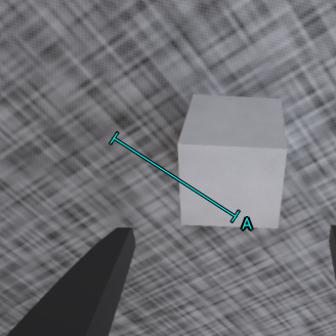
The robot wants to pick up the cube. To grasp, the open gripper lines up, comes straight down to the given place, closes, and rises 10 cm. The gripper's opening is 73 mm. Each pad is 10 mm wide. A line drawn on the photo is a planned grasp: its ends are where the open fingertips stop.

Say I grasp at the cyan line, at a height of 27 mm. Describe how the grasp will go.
A finger catches its edge, and pushes it aside.
